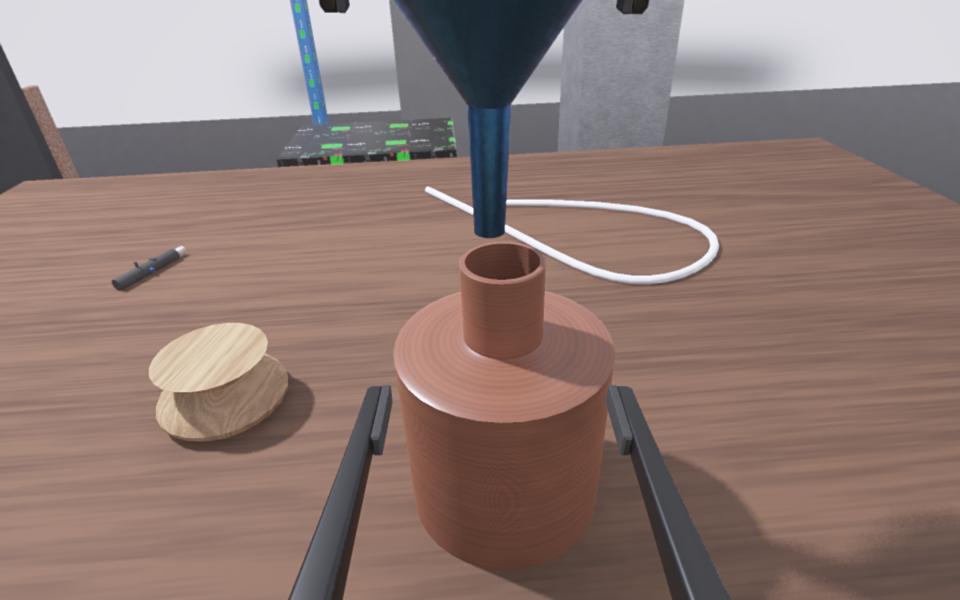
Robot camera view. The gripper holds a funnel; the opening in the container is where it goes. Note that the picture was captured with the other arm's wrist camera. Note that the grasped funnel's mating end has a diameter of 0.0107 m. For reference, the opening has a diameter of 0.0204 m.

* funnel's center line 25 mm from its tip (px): (489, 139)
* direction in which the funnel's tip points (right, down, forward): [0.01, 0.84, 0.54]
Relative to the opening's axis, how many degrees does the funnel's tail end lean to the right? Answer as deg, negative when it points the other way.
1.0
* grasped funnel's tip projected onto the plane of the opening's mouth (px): (490, 249)
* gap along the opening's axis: 0.0056 m
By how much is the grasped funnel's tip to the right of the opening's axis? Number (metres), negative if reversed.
-0.0033
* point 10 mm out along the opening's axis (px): (502, 226)
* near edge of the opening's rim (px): (503, 279)
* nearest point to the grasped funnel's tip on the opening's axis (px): (502, 241)
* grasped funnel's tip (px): (489, 231)
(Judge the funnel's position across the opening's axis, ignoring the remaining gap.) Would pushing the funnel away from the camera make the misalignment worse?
Yes
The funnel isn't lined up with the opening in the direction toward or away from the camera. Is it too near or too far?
Too far
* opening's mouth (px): (502, 260)
